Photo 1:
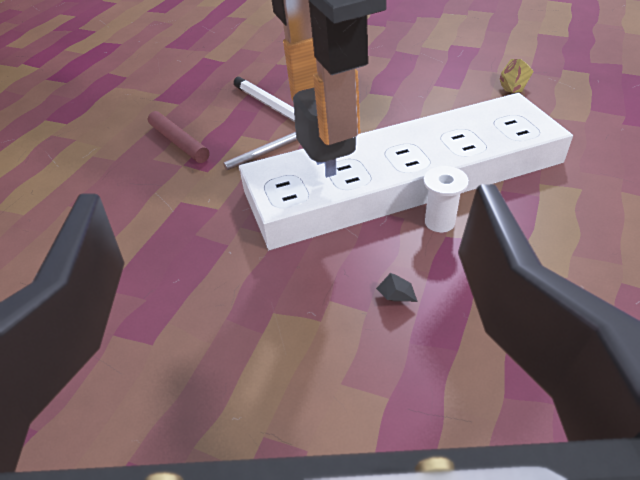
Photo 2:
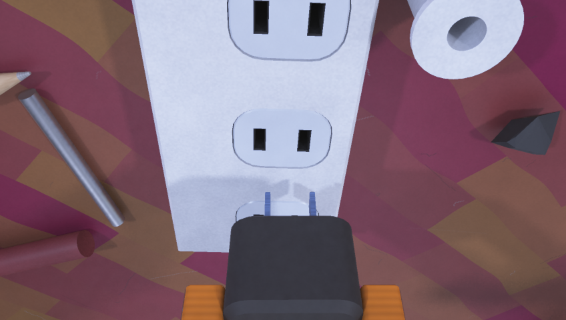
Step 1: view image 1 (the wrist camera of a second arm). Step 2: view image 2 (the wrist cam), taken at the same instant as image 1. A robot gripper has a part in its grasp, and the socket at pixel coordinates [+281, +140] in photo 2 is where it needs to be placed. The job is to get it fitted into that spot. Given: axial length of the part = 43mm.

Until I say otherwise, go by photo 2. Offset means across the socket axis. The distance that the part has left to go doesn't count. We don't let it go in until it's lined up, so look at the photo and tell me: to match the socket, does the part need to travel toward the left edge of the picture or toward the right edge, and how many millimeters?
Toward the left edge, 2.2 mm

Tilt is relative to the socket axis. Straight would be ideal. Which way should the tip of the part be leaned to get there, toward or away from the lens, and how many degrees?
Toward the lens, 2°

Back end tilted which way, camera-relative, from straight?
Toward the camera.

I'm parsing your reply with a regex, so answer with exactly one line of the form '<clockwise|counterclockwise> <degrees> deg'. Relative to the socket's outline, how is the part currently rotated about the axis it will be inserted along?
counterclockwise 2 deg

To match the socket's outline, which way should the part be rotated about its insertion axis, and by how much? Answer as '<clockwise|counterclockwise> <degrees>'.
clockwise 2

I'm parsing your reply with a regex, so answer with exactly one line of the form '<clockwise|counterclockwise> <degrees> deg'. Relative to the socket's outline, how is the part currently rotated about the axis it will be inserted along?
counterclockwise 2 deg

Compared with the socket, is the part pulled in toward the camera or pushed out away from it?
Pushed out

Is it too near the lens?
No
